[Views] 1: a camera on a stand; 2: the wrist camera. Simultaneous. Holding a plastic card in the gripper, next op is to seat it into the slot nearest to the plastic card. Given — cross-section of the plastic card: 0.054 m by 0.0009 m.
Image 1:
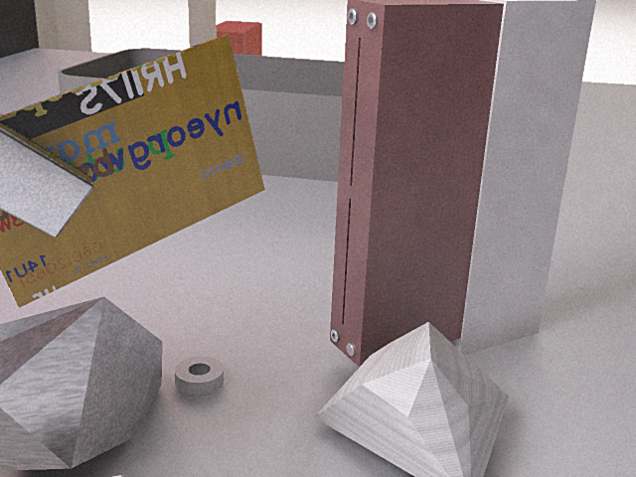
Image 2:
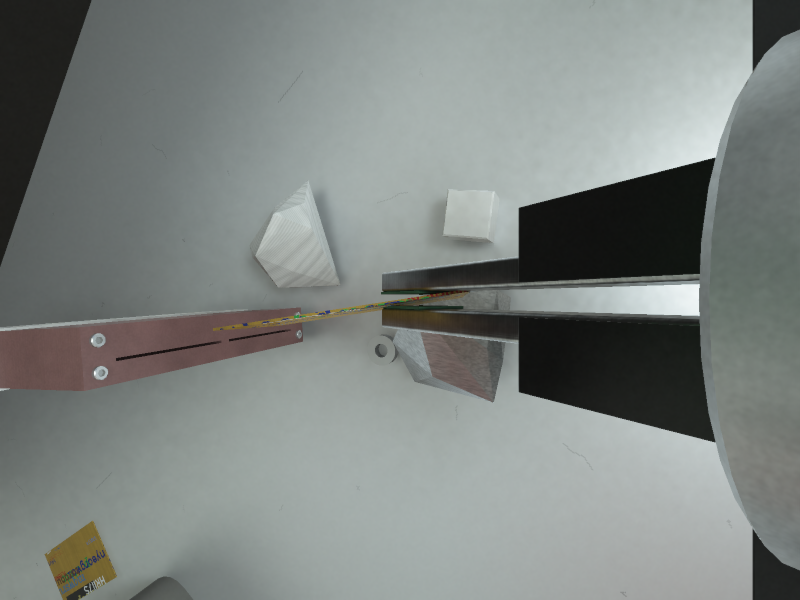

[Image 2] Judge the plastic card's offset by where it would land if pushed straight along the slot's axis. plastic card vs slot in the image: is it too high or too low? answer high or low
high
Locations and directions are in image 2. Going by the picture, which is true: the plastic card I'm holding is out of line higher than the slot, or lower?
higher
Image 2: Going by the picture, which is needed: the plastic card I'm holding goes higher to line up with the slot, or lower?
lower
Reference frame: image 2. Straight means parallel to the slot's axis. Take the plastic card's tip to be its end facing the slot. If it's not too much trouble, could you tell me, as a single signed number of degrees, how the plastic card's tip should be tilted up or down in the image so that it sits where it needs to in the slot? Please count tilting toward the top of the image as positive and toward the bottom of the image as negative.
+6°
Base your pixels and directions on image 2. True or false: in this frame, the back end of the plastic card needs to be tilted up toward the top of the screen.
False
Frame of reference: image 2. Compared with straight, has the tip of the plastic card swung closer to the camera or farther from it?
closer
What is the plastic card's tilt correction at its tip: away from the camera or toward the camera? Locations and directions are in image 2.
The tip needs 15° away from the camera.
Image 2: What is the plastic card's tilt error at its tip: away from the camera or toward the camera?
The tip is off by 15° toward the camera.
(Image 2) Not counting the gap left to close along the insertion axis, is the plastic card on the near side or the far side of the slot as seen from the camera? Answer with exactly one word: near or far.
near
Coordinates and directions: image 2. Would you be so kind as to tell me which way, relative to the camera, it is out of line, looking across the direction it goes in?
Toward the camera
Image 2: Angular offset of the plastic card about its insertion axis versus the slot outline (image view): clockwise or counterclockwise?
clockwise
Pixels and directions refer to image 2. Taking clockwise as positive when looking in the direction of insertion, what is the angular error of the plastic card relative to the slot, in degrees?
2°
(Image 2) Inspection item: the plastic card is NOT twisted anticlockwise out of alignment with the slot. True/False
True
